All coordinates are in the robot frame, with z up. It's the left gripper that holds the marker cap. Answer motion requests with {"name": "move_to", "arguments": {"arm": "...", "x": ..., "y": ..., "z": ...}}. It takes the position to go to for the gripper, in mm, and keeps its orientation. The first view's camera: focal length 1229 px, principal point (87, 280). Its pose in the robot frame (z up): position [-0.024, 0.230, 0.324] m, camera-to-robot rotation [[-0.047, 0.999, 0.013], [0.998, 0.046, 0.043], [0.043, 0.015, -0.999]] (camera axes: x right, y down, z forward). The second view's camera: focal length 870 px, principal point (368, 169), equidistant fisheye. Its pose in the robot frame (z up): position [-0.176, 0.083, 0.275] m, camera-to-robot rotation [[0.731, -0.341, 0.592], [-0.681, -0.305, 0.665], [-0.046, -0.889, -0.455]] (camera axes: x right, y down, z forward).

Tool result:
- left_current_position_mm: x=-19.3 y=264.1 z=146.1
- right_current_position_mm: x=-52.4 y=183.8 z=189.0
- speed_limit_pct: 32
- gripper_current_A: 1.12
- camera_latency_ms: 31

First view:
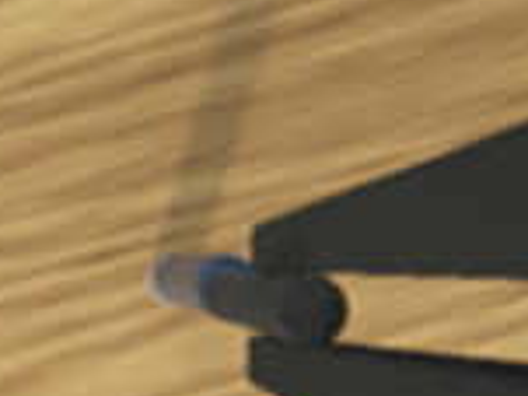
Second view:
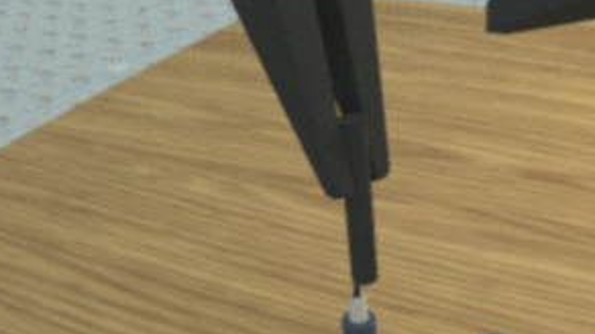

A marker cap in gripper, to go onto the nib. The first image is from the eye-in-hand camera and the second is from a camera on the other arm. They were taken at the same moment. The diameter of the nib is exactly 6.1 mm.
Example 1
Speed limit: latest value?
32%
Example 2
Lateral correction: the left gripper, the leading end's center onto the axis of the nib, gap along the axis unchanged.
{"name": "move_to", "arguments": {"arm": "left", "x": -20.9, "y": 266.8, "z": 146.1}}
